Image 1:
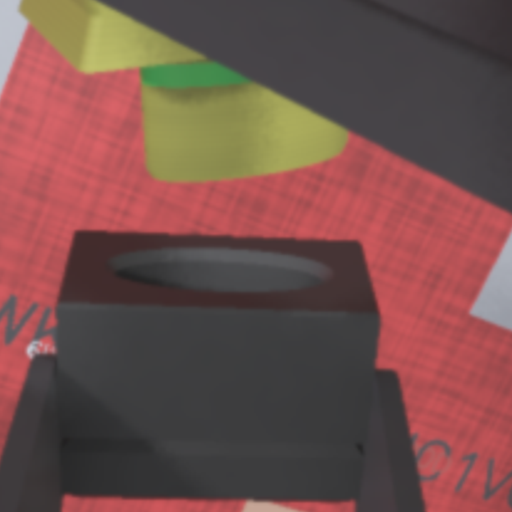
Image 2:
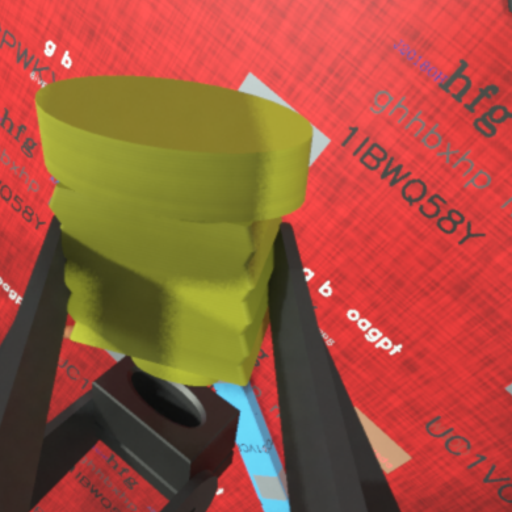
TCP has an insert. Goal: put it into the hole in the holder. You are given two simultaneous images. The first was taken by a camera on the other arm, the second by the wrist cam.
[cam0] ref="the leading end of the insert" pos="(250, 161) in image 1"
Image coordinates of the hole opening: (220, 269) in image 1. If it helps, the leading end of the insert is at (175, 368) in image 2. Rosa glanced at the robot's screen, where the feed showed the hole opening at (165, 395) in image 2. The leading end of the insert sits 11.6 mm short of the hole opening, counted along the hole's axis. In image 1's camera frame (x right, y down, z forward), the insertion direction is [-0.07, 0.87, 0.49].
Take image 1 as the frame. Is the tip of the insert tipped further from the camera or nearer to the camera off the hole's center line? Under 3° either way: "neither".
neither
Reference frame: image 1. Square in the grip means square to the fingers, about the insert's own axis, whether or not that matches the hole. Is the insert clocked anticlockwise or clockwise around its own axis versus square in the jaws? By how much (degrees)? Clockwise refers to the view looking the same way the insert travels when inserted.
20° clockwise
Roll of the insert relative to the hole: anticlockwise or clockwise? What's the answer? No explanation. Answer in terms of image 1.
Anticlockwise
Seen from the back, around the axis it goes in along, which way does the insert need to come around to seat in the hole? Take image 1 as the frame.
Clockwise
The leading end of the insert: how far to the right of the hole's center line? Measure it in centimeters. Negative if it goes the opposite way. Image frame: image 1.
0.24
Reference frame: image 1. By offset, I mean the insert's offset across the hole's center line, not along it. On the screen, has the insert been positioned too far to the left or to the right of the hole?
It has been positioned too far to the right.
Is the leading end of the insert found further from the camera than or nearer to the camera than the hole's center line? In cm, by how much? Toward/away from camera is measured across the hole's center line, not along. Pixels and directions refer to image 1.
0.03 cm further
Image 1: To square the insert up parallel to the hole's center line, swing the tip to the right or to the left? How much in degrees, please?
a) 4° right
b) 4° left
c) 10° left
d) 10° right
b
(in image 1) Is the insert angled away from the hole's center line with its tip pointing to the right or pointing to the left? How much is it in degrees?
4° right
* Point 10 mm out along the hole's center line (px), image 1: (224, 177)
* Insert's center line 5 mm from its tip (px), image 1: (249, 112)
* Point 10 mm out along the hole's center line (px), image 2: (166, 368)
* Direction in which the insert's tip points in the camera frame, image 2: [-0.03, 0.83, 0.56]
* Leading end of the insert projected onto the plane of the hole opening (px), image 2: (173, 401)
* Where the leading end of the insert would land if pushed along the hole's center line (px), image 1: (244, 269)
